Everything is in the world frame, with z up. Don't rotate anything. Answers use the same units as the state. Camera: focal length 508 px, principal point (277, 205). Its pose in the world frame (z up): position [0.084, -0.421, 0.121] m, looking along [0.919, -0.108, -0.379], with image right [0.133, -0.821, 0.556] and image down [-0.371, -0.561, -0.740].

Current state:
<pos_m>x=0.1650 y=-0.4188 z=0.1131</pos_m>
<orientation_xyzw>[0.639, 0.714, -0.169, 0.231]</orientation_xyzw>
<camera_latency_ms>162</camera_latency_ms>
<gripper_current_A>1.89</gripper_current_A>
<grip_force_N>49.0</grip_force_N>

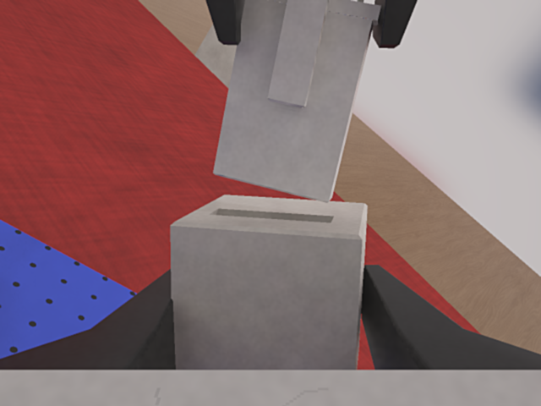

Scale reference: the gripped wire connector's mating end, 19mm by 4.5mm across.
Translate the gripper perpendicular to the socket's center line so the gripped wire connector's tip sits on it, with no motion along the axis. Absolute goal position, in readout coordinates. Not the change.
x=0.1649 y=-0.4188 z=0.1131
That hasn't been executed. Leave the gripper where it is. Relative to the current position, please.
x=0.0000 y=0.0000 z=0.0000
